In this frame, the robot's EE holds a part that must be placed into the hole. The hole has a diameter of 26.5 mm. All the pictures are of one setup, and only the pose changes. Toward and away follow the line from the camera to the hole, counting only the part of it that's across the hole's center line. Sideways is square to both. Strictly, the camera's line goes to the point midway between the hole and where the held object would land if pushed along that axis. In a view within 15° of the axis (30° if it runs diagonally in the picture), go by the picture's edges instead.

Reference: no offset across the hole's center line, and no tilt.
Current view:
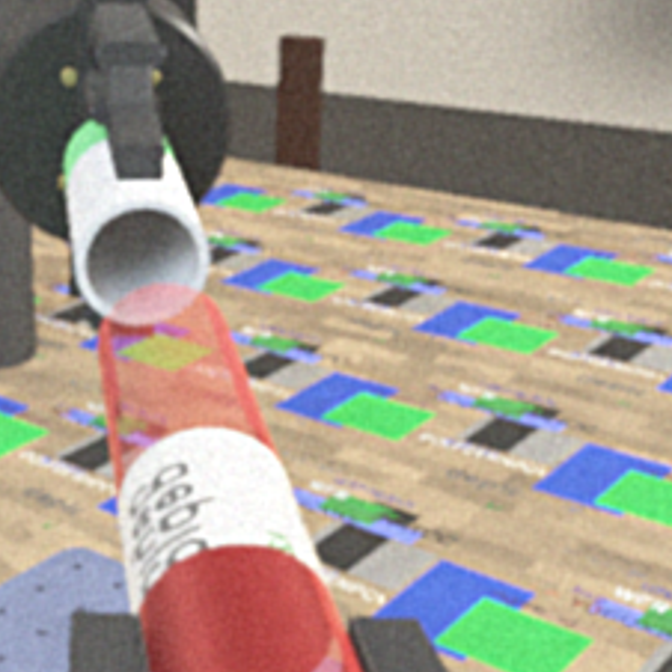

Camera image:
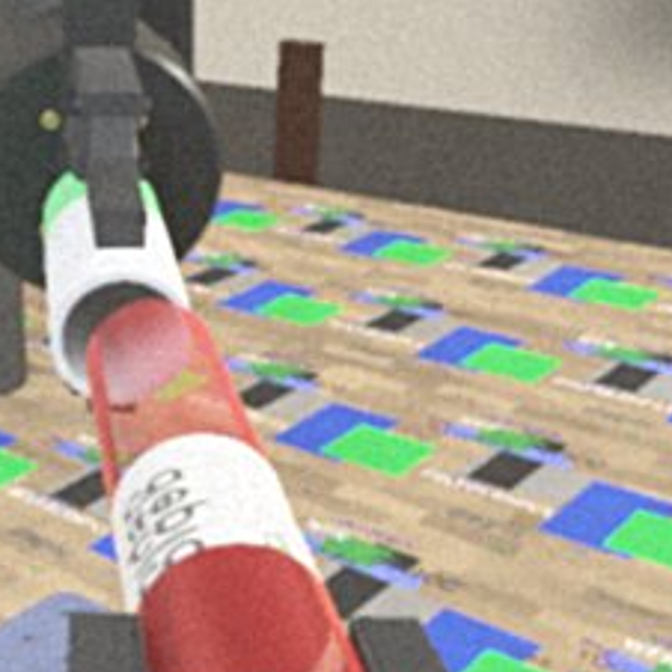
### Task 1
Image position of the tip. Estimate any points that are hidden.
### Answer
(150, 361)
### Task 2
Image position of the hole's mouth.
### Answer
(122, 338)
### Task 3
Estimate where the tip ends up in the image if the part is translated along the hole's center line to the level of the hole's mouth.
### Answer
(142, 324)

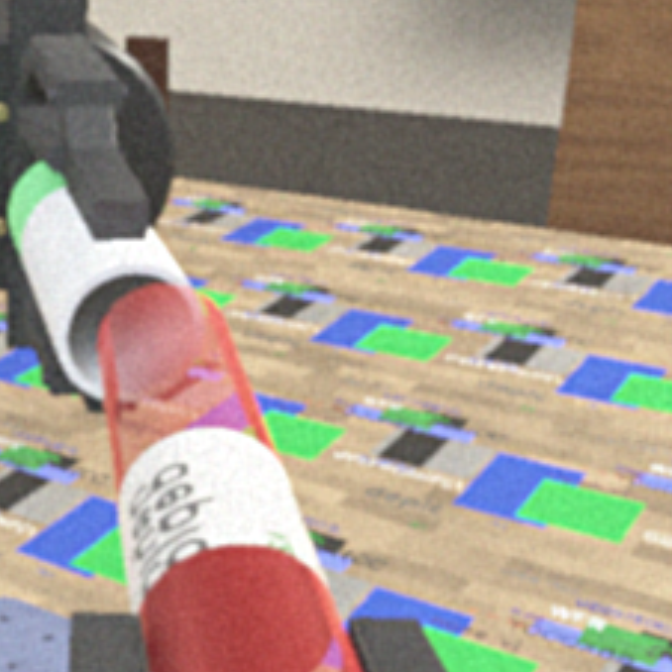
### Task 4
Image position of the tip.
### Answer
(162, 343)
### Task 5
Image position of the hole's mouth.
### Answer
(130, 333)
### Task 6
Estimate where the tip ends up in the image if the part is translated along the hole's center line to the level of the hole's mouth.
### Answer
(151, 324)

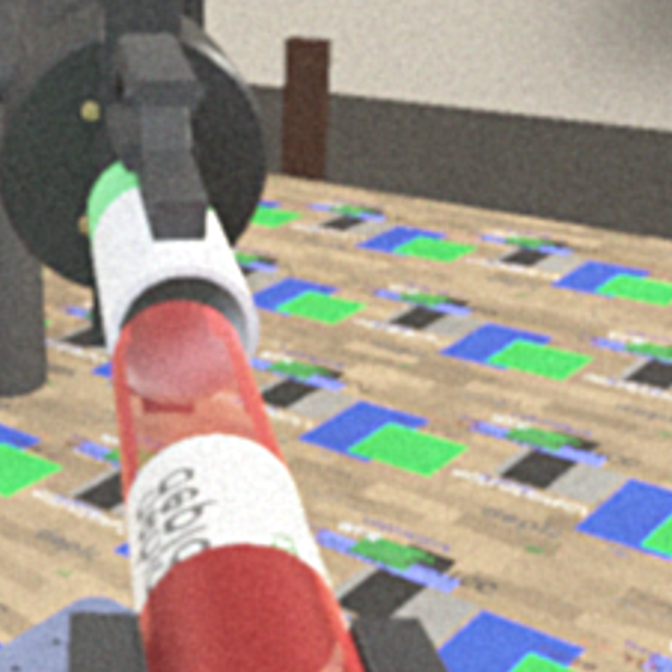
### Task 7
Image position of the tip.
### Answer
(176, 361)
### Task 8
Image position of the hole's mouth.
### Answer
(183, 335)
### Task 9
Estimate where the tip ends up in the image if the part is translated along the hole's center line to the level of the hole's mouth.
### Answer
(171, 344)

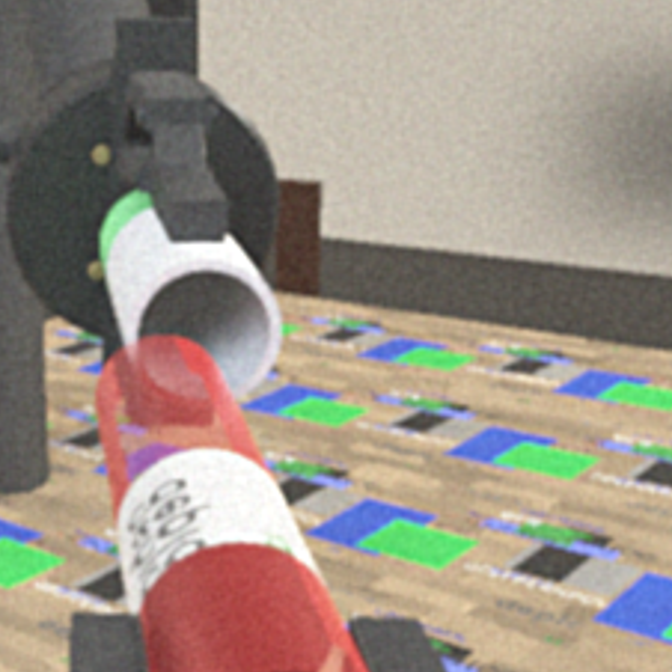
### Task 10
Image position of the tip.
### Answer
(159, 396)
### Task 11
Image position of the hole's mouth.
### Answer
(203, 334)
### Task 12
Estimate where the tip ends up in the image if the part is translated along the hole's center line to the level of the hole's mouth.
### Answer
(158, 394)

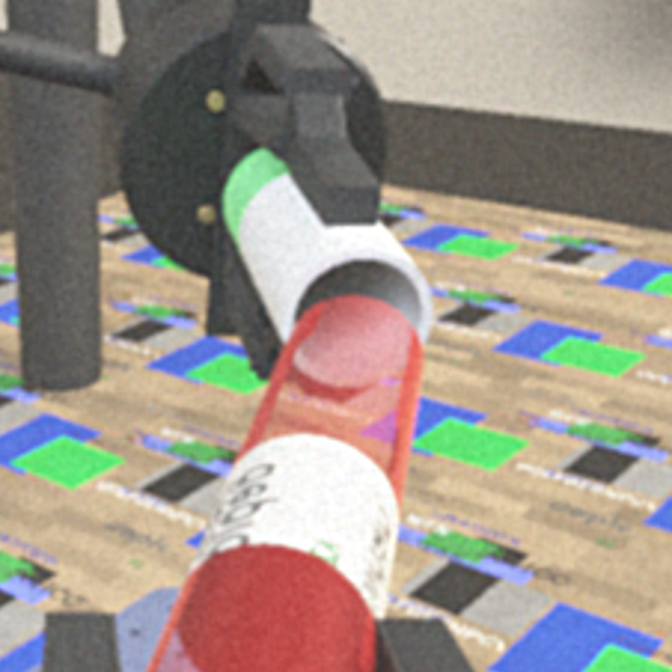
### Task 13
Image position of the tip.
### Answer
(353, 358)
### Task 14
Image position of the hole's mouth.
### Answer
(357, 319)
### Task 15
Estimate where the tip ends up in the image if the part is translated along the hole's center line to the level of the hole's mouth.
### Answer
(330, 319)
